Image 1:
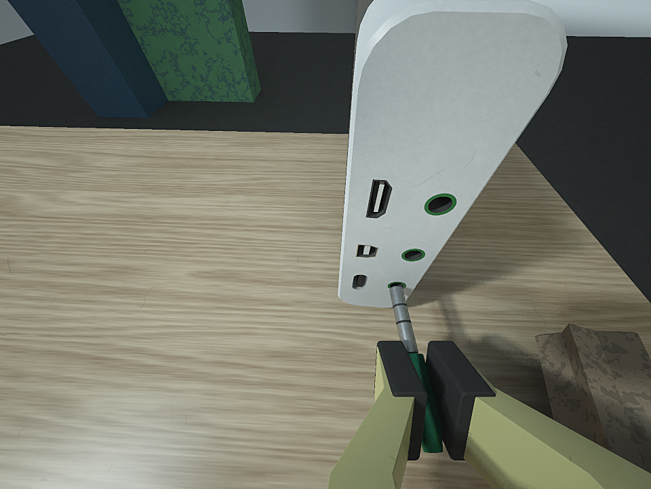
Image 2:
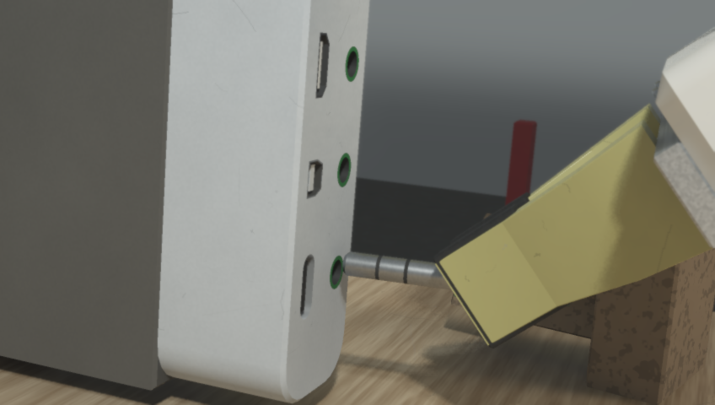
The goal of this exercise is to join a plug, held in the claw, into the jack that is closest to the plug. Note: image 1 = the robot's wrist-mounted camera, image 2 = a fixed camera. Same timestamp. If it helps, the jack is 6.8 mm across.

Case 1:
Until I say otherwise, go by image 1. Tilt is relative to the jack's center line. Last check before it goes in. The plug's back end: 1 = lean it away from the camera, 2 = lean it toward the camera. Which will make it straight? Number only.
2

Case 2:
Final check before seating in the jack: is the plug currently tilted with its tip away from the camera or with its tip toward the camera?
It is tilted with its tip 2° toward the camera.

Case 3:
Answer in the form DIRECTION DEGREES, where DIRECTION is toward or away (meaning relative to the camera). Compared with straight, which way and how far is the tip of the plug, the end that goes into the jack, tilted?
toward 2

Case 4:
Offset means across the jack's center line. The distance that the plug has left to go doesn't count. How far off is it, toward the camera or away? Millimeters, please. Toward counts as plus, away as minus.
+4 mm

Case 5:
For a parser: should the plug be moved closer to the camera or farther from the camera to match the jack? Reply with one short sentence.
It should be moved farther from the camera.

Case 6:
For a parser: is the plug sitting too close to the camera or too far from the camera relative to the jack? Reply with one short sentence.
It is too close to the camera.

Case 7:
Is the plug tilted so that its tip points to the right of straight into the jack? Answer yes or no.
no

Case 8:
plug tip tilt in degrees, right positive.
-7

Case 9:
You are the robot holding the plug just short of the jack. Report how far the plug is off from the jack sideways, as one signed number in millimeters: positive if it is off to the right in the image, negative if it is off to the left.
-1 mm

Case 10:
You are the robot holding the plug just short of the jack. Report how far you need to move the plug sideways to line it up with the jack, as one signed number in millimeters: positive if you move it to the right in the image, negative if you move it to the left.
+1 mm
